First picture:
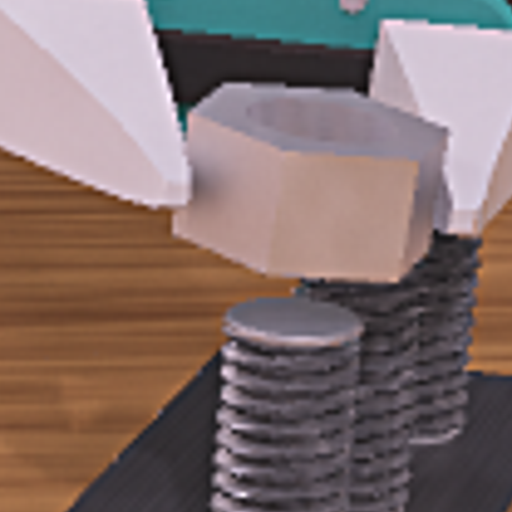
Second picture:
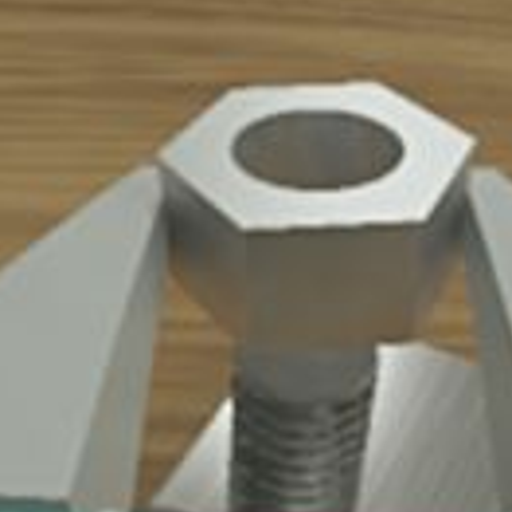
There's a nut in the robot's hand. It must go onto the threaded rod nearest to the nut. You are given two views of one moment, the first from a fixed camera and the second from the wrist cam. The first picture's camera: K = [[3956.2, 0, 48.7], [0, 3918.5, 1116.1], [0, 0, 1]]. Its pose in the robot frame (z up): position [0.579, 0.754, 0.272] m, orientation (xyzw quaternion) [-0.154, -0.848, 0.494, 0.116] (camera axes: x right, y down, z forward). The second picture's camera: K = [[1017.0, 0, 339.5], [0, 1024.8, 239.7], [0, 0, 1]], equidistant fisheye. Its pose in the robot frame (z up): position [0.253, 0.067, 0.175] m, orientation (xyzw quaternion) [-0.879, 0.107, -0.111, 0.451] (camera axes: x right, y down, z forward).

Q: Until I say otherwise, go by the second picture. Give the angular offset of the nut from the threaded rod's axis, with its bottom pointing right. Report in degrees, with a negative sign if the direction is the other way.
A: 5
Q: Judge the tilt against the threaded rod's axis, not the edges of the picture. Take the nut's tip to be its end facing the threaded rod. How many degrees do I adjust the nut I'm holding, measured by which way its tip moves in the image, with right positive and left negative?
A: -5°
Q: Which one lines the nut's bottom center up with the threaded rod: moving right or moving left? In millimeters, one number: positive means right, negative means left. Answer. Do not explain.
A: -0.1
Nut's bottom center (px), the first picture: (300, 242)
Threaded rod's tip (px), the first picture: (294, 316)
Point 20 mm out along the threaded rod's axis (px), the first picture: (303, 199)
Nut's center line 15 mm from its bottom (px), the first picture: (315, 153)
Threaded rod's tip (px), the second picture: (307, 348)
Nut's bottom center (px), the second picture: (317, 268)
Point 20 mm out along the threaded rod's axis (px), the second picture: (318, 242)
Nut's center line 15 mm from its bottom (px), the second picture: (317, 180)
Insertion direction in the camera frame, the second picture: [-0.10, 0.82, 0.57]
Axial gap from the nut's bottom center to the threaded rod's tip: 13.5 mm
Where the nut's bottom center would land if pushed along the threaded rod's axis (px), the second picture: (309, 337)
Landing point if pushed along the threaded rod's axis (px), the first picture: (294, 321)
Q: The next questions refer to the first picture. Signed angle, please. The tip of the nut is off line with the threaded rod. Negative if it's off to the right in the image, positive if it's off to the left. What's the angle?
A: 5°
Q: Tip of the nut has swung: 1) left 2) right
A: 1
